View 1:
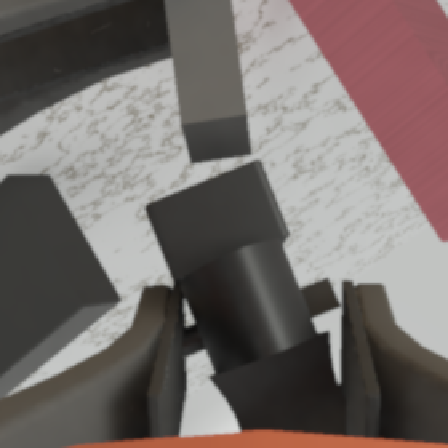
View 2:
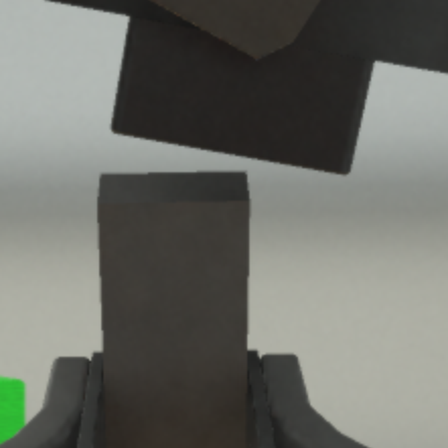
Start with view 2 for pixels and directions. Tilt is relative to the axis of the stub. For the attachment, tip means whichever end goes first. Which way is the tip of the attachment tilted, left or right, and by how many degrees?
Left, 11 degrees
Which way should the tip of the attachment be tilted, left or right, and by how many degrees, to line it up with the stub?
Right, 11 degrees
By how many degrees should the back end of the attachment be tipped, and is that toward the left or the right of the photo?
11°, toward the left.
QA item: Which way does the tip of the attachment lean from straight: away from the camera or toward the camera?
The tip leans 14° toward the camera.
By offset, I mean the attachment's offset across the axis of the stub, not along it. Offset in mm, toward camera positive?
3.1 mm
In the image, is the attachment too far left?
No
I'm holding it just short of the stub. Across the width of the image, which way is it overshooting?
To the right.
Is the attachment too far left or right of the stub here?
right
